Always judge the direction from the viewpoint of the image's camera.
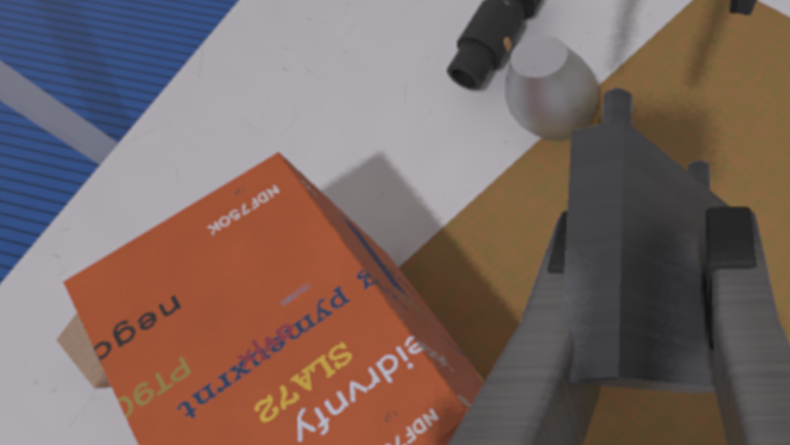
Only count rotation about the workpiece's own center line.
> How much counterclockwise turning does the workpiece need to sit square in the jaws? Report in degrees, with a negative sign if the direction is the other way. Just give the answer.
-22

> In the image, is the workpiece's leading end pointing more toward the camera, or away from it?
away

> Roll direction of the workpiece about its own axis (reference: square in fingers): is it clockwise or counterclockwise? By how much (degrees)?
22° counterclockwise
